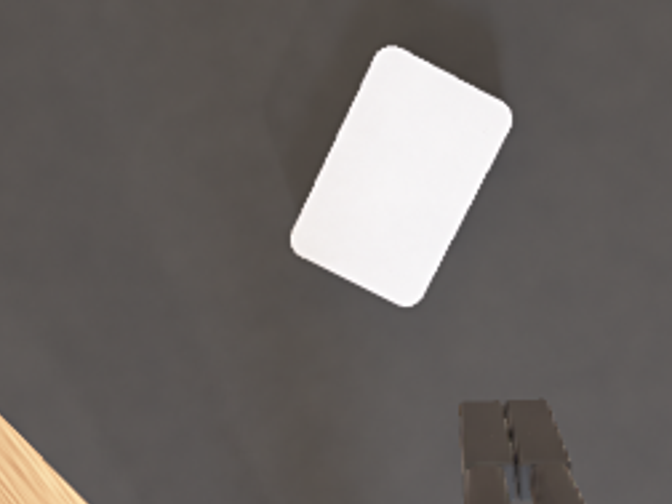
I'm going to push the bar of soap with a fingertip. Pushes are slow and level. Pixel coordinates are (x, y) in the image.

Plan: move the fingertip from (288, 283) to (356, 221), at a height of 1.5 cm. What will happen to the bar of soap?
It slides along with almost no turn.
